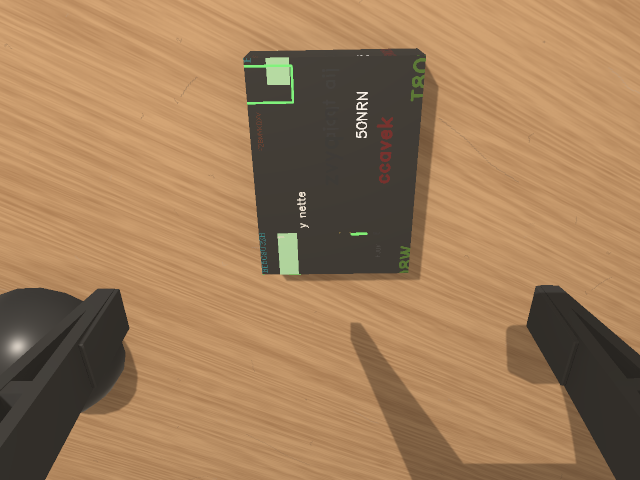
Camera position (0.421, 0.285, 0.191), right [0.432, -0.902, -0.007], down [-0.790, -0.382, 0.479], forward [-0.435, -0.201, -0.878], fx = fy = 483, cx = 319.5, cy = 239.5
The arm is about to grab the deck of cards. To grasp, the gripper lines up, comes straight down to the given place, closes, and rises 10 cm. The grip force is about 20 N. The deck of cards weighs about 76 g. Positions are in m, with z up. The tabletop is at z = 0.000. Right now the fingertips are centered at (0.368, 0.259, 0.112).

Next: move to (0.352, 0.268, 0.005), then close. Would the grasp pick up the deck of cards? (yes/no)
no

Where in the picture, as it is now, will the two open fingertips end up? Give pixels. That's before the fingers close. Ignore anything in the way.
(188, 170) and (389, 168)

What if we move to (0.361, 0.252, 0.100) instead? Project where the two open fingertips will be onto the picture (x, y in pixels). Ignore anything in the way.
(168, 312) and (518, 309)

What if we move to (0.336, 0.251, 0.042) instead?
(194, 265) and (420, 263)

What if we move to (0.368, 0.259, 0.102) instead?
(141, 280) and (512, 278)
